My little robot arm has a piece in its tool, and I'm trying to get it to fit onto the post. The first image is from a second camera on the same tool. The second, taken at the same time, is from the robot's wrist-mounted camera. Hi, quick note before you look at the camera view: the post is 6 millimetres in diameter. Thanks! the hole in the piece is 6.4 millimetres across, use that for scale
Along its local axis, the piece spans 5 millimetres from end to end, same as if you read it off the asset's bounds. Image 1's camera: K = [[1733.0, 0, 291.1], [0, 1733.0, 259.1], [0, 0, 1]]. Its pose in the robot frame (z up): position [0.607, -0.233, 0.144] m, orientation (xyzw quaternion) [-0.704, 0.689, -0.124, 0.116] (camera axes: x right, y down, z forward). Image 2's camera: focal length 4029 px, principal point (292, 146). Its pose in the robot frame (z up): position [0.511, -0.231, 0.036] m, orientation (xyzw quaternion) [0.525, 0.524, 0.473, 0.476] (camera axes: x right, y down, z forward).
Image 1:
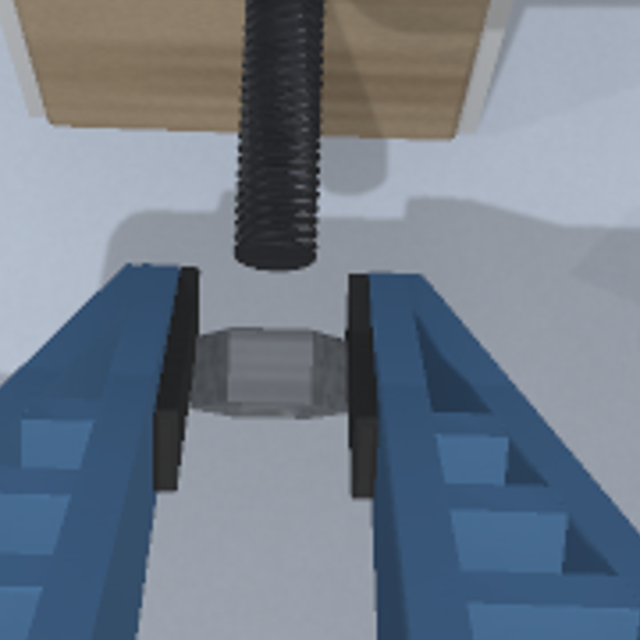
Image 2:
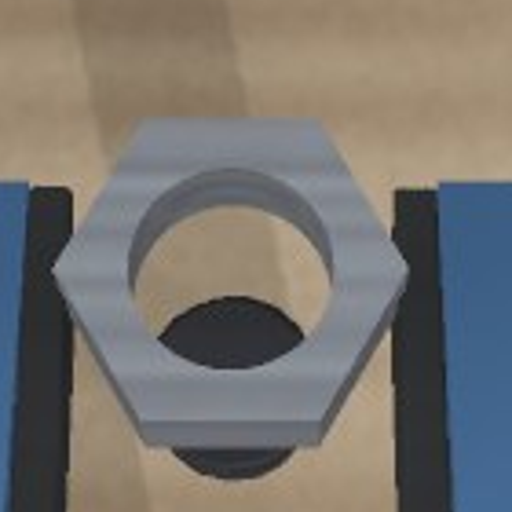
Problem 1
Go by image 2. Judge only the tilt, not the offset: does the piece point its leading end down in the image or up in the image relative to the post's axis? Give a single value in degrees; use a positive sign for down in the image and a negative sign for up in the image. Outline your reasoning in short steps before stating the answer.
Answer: Leading end at (232, 302)
10 mm back along its center line: (228, 233)
If it were straight, that would be at (231, 282)
The difference has a component of 49.4 px up in the image
At about 33.31 px/mm, that's 49.4 / 33.31 = 1.5 mm
Its tail end leans asin(1.5 / 10) = 9° that way, so its leading end points down in the image
Answer: 9
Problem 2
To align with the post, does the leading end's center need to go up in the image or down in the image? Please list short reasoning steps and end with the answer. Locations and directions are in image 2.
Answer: Leading end at (232, 302), post at (231, 382)
Gap along the axis ≈ 5.0 mm
Pushed straight on, it lands at (233, 312)
Its miss has a component of 70.6 px up in the image
Scale that way ≈ 29.76 px/mm
Offset = 70.6 / 29.76 = 2.4 mm
Answer: Down
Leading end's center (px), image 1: (271, 337)
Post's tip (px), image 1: (275, 258)
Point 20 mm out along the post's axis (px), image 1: (263, 546)
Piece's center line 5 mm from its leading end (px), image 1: (269, 409)
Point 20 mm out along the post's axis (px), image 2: (229, 353)
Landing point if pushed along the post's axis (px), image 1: (274, 269)
